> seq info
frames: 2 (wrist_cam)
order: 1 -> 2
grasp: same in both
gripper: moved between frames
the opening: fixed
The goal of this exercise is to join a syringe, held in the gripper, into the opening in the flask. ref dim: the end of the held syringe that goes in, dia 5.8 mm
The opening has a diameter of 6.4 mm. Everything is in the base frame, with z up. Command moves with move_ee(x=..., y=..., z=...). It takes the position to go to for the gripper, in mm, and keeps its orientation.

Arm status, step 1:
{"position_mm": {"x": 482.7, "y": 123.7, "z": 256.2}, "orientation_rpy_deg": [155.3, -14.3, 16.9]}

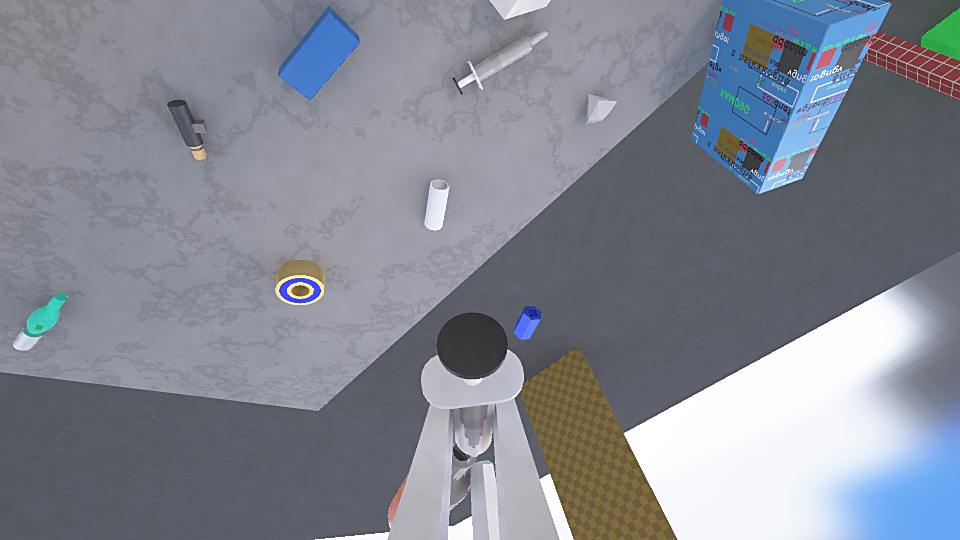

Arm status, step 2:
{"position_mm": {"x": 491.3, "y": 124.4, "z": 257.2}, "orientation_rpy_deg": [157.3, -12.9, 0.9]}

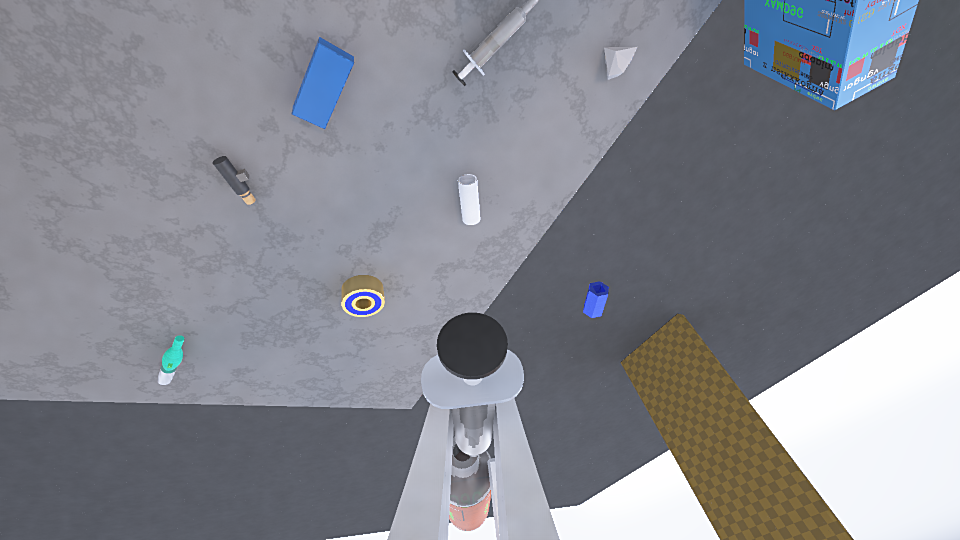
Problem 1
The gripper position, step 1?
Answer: {"x": 482.7, "y": 123.7, "z": 256.2}
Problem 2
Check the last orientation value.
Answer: [157.3, -12.9, 0.9]
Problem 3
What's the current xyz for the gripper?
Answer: {"x": 491.3, "y": 124.4, "z": 257.2}
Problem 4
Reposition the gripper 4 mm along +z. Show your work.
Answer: Now at {"x": 491.3, "y": 124.4, "z": 257.2}
Move by {"x": 0.0, "y": 0.0, "z": 4.0}
x: 491.3 + 0.0 = 491.3
y: 124.4 + 0.0 = 124.4
z: 257.2 + 4.0 = 261.2
Final answer: move_ee(x=491.3, y=124.4, z=261.2)
